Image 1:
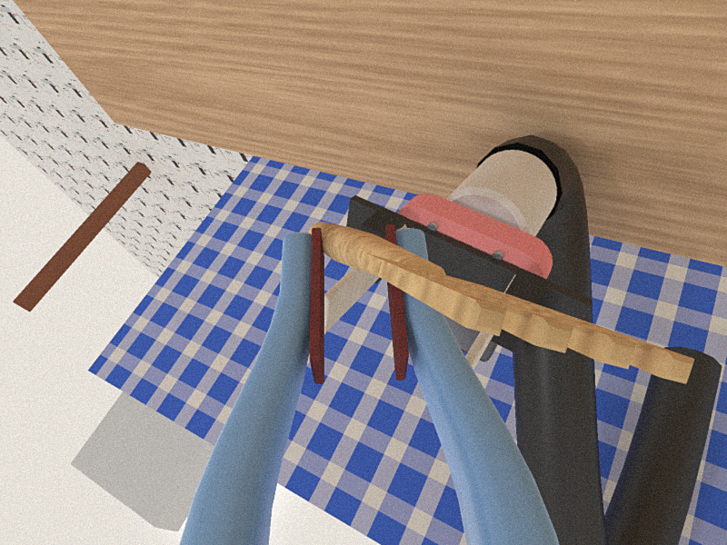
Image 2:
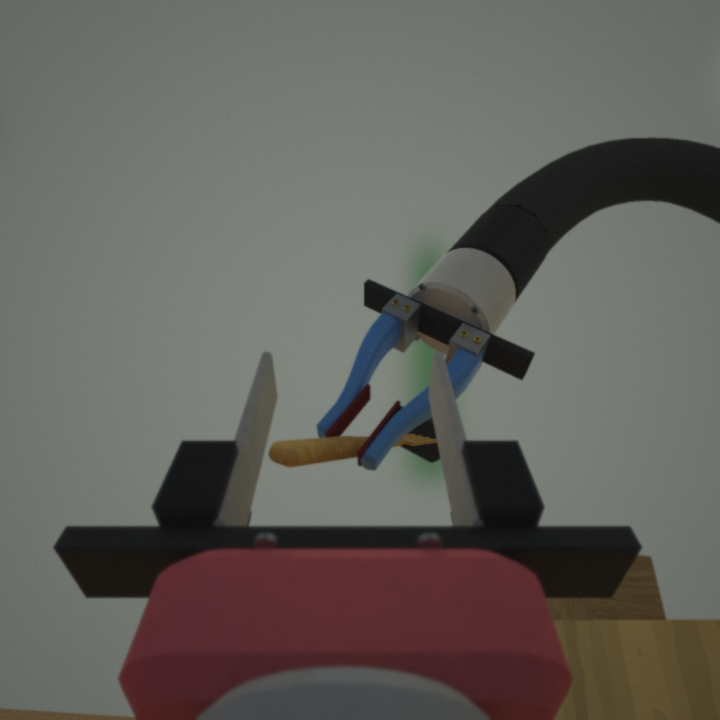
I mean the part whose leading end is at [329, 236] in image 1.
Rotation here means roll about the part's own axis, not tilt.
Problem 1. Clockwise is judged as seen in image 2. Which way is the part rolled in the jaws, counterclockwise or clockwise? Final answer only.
counterclockwise
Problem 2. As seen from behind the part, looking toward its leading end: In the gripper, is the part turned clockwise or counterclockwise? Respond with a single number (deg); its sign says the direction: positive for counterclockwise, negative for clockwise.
-18
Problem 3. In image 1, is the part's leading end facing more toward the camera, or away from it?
away
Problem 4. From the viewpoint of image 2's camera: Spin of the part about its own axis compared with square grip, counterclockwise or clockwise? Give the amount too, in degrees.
counterclockwise, 18°
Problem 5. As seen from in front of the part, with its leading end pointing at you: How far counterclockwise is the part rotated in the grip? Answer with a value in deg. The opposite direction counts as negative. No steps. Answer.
18
